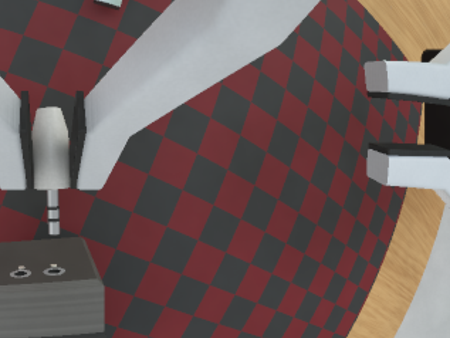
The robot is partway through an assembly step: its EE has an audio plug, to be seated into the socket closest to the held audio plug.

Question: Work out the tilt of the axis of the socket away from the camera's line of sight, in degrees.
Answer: 69
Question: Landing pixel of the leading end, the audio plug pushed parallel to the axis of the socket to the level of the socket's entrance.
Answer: [56, 272]
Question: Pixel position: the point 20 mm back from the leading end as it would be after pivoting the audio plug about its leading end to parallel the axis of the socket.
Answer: [49, 166]
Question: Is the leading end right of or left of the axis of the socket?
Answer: right
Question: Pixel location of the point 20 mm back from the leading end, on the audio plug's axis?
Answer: [51, 166]
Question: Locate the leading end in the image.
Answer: [54, 234]
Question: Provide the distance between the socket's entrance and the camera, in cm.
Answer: 10.3 cm
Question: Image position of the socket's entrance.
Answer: [54, 271]
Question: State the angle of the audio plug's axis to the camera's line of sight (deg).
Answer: 76
